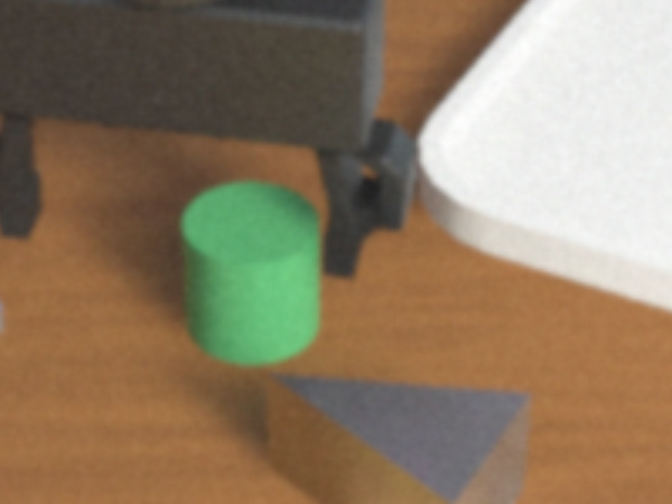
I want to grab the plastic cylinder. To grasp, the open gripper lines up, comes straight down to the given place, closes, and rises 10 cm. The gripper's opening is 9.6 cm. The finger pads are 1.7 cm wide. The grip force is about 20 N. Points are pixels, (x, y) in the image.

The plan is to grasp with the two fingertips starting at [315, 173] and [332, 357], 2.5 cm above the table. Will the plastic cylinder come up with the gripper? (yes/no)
no
